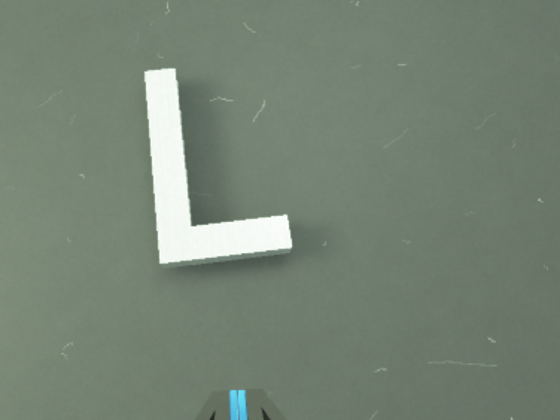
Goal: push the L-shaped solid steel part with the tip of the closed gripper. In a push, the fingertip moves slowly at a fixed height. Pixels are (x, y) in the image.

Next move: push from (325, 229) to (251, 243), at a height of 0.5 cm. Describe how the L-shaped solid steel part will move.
It slides, and turns clockwise by about 15° (seen from above).
